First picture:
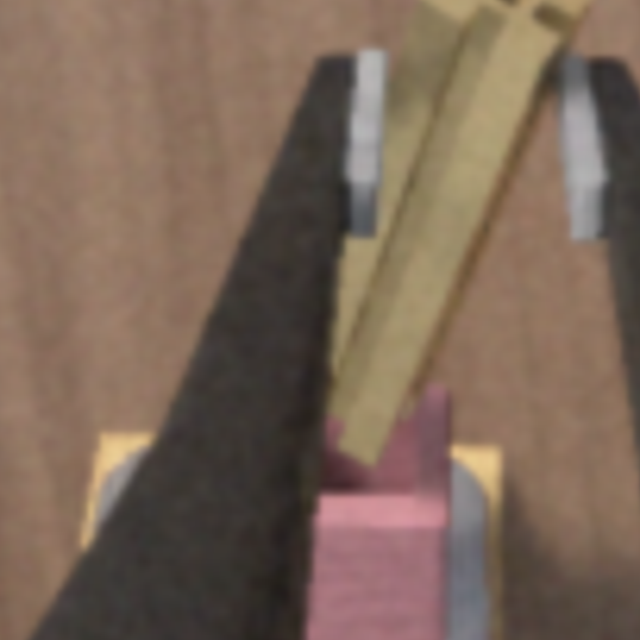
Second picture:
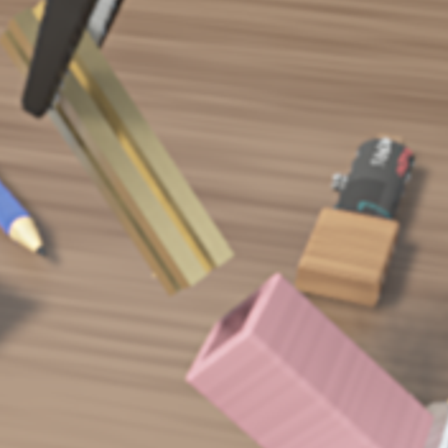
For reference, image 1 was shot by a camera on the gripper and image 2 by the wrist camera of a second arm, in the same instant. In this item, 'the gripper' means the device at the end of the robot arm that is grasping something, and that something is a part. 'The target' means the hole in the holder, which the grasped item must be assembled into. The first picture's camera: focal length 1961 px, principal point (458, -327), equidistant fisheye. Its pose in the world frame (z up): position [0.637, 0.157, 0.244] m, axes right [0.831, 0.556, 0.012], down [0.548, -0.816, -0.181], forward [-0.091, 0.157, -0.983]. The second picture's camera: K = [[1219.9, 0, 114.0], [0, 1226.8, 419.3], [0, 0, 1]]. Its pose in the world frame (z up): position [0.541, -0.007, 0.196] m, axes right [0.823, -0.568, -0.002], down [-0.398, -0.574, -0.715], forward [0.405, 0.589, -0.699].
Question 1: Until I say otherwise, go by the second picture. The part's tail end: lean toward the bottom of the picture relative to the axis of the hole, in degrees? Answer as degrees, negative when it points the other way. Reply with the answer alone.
-14

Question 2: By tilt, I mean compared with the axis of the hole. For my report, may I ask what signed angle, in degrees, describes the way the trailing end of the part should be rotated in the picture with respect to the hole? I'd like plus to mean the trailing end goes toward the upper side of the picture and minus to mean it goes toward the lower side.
-14°

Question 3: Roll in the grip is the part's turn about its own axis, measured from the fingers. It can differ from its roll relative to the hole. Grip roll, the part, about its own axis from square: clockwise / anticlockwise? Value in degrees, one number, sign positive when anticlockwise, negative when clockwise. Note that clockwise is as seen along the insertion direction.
-27

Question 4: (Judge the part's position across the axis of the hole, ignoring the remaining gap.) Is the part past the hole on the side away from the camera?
No

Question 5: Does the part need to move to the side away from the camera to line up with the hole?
Yes

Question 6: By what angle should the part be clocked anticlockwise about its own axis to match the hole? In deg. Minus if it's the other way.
26

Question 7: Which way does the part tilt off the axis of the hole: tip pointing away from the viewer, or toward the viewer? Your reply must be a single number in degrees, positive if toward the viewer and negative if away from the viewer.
6

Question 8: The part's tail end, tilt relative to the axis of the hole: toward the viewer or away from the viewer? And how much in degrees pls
6° away
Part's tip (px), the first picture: (351, 403)
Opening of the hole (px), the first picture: (353, 449)
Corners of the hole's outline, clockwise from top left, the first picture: (294, 402), (417, 405), (415, 497), (287, 493)
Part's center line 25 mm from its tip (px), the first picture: (417, 235)
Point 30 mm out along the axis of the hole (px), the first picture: (348, 221)
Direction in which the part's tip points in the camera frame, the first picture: [-0.25, 0.81, 0.53]
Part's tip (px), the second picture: (201, 276)
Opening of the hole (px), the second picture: (231, 326)
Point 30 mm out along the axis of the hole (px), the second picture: (106, 213)
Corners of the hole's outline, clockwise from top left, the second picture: (222, 322), (263, 290), (242, 330), (200, 362)
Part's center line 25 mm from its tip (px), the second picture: (121, 154)
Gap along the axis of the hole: 10.5 mm
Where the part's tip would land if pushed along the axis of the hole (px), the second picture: (244, 315)
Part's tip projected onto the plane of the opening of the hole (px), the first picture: (353, 477)

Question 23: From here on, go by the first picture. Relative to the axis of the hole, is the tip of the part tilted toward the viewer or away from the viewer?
Away

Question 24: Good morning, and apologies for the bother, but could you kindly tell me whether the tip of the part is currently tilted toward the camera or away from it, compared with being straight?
Away
